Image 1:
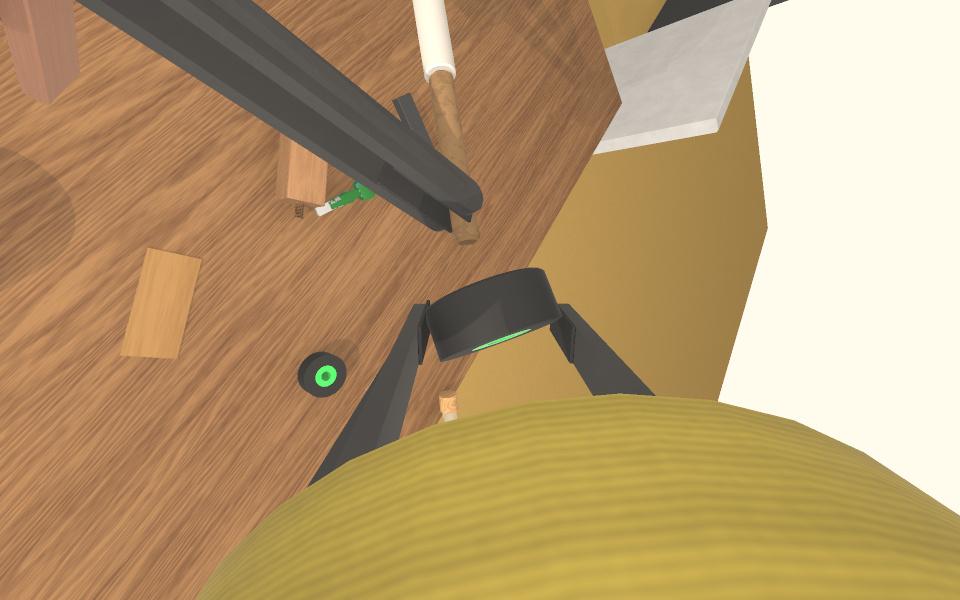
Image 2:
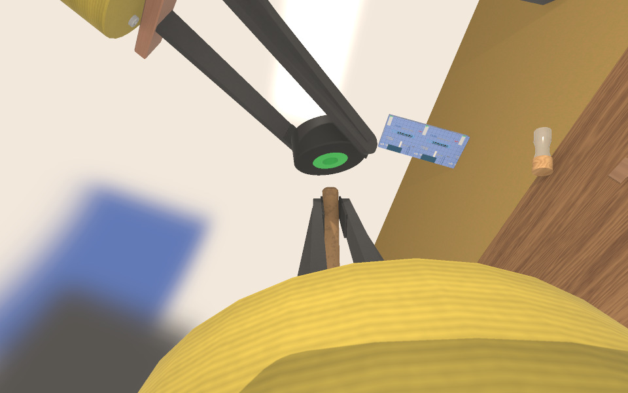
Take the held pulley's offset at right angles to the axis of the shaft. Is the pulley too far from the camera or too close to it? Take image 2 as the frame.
Too far from the camera, by 4.2 mm.

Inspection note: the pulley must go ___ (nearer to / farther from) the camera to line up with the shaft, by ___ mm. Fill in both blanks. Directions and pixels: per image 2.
Nearer to, 4.2 mm

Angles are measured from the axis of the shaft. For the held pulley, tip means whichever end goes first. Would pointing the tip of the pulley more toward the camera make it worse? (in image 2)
Yes

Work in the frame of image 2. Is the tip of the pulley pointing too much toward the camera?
Yes

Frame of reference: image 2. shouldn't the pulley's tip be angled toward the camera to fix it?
no

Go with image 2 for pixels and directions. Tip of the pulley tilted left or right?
Right

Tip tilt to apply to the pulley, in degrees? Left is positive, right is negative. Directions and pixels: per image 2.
+8°

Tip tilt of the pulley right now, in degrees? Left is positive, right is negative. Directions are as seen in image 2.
-8°
